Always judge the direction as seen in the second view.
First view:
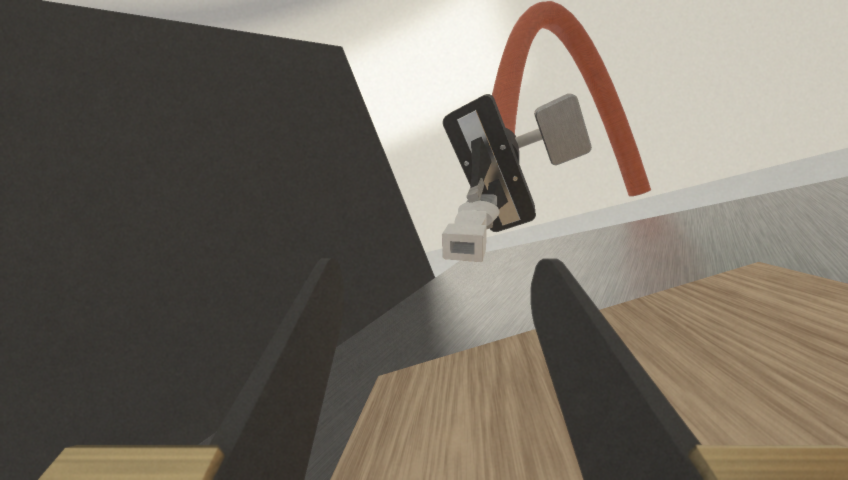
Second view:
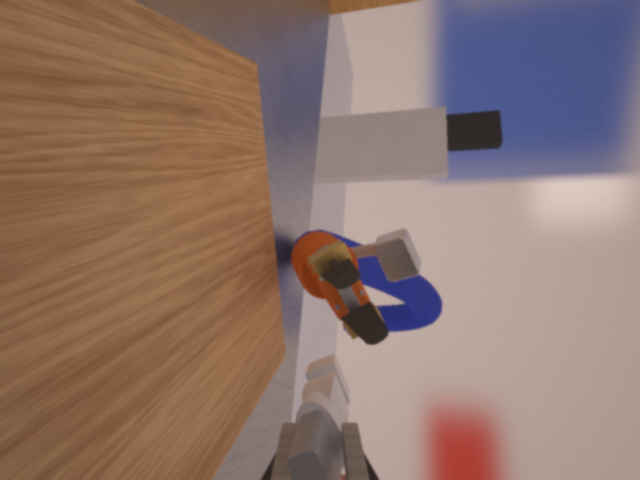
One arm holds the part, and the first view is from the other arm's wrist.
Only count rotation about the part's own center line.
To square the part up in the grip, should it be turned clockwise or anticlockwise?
clockwise

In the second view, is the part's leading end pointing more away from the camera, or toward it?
away

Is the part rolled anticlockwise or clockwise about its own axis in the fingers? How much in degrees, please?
anticlockwise, 23°
